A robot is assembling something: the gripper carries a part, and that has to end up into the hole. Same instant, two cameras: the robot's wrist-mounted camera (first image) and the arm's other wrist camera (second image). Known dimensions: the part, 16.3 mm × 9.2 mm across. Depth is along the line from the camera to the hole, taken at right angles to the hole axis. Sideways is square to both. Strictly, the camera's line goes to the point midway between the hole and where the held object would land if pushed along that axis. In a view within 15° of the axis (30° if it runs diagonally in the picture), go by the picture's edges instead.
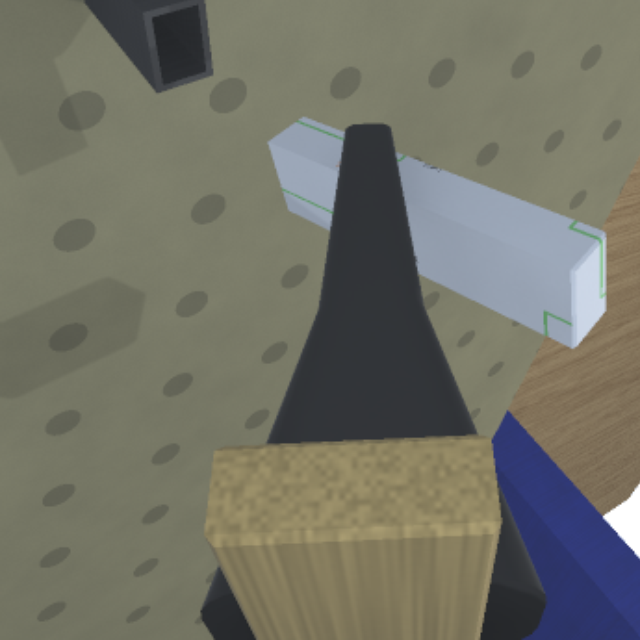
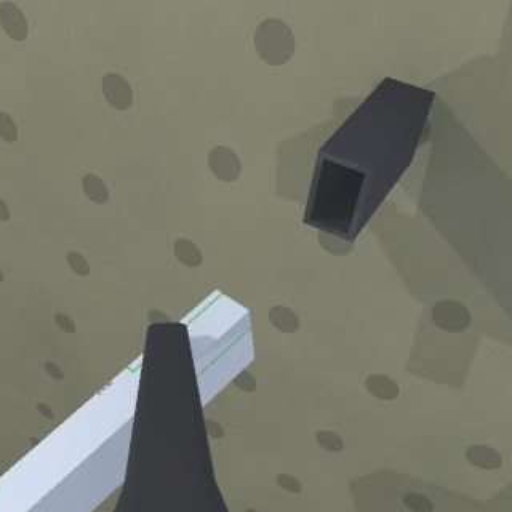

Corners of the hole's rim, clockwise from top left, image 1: [151, 17], [198, 4], [206, 71], [163, 85]
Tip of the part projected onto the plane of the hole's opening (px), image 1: [179, 35]
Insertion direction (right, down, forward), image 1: [-0.58, -0.59, 0.57]
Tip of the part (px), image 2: [237, 323]
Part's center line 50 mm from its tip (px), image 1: [511, 258]
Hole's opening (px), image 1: [180, 45]
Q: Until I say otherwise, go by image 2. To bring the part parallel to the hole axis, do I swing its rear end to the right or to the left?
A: Right
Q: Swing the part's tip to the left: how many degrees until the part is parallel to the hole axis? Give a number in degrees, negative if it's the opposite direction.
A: 8
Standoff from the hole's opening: 51 mm
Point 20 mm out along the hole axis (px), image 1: [220, 90]
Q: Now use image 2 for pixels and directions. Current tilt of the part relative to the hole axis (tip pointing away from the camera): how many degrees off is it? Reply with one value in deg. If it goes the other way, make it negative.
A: -17
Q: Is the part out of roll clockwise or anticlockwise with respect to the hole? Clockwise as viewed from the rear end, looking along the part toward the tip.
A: Anticlockwise
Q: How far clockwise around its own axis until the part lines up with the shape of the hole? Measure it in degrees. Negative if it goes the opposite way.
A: 6
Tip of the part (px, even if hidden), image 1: [294, 163]
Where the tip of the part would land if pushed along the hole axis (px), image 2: [333, 206]
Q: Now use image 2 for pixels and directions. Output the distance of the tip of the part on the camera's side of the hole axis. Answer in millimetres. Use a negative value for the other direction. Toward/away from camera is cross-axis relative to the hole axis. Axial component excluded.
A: -3
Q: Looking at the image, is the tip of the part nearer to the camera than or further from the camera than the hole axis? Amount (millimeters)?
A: Further, 3 mm
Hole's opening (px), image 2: [336, 197]
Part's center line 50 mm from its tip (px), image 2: [59, 484]
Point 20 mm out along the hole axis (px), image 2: [302, 238]
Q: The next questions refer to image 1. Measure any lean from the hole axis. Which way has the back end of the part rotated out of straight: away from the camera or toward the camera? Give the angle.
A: Toward the camera, 5°
